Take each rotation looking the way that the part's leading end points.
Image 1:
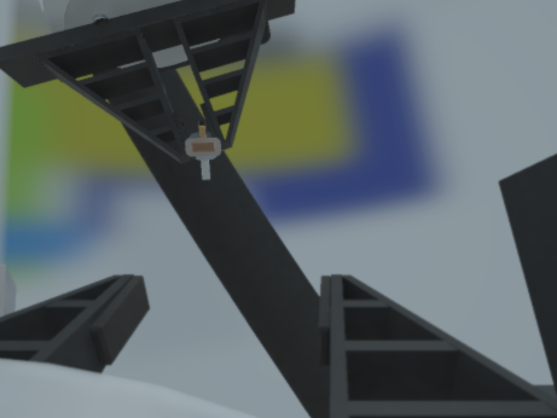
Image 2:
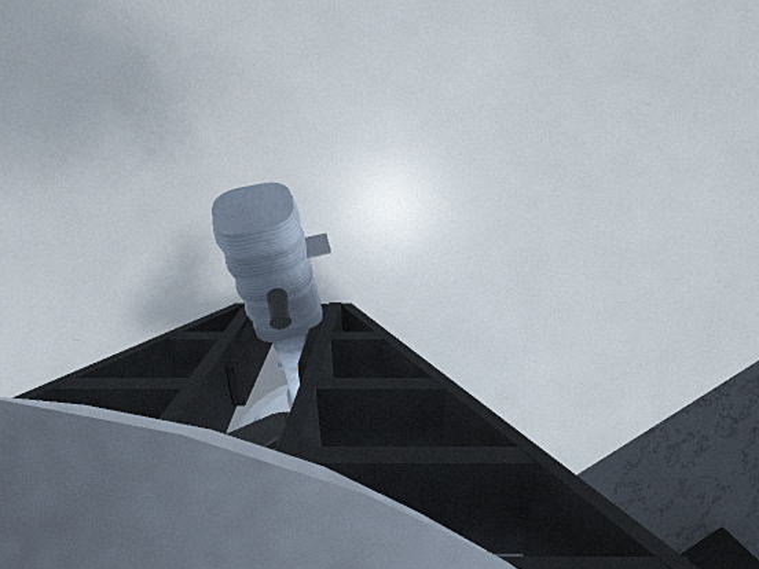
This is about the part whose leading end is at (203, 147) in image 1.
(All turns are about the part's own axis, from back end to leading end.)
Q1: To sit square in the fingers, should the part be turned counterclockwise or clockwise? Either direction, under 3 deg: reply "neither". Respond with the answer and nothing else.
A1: Clockwise
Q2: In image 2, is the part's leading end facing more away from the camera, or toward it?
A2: Away
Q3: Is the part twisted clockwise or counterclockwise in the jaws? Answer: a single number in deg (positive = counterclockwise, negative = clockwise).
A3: 16.8
